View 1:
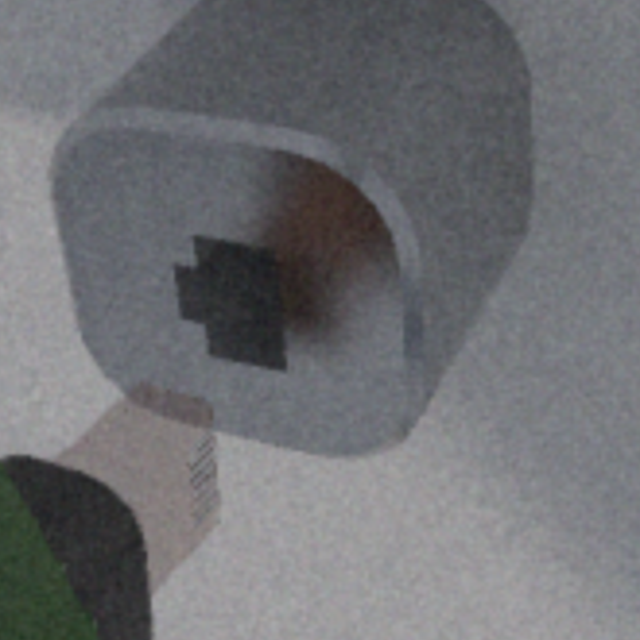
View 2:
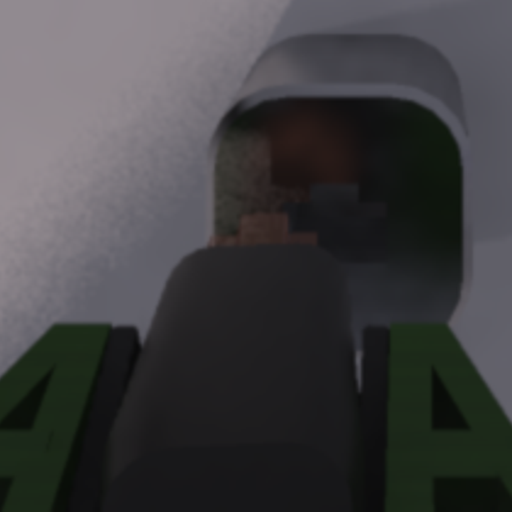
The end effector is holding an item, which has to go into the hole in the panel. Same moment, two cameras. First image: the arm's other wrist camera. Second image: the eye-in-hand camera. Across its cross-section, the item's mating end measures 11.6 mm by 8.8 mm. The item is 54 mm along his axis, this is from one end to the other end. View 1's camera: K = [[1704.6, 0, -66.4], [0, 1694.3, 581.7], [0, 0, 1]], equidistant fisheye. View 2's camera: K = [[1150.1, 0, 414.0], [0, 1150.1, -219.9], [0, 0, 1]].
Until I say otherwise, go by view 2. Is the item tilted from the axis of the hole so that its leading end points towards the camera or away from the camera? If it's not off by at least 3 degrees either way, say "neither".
Away
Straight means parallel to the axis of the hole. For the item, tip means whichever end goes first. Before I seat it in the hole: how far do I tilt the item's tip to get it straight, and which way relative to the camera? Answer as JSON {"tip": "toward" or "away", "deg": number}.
{"tip": "toward", "deg": 5.3}
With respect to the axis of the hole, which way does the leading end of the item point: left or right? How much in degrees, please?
3.8 degrees left
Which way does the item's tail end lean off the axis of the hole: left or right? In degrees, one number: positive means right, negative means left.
+3.8
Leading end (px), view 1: [182, 451]
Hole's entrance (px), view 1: [240, 304]
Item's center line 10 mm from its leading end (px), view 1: [112, 520]
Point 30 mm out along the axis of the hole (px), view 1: [56, 543]
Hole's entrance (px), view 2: [334, 232]
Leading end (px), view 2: [264, 264]
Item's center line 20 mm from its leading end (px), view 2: [254, 336]
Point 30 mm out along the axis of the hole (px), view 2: [312, 355]
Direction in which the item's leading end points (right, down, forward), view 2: [-0.09, 0.09, 0.99]
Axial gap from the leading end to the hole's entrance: 11.0 mm
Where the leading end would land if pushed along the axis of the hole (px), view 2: [276, 226]
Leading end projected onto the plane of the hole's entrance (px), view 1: [241, 371]
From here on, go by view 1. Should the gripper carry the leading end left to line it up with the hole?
Yes
